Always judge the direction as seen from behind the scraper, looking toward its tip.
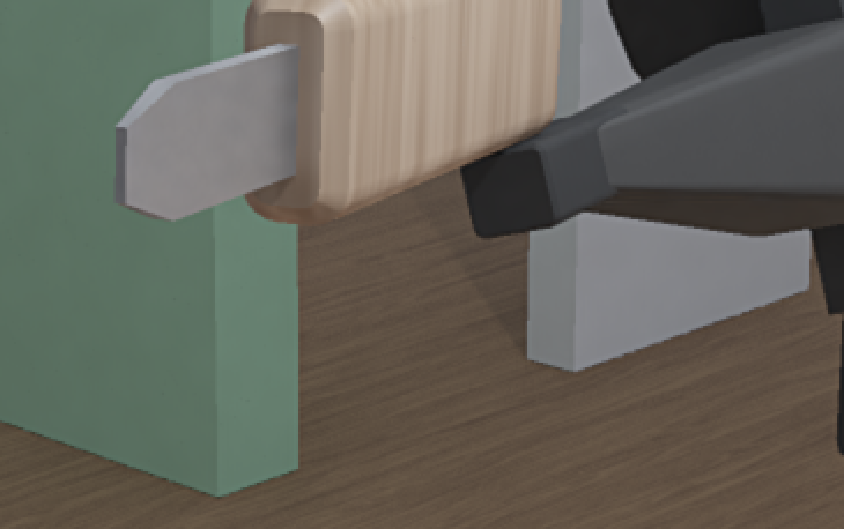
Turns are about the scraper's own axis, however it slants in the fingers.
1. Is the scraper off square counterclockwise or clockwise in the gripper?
counterclockwise
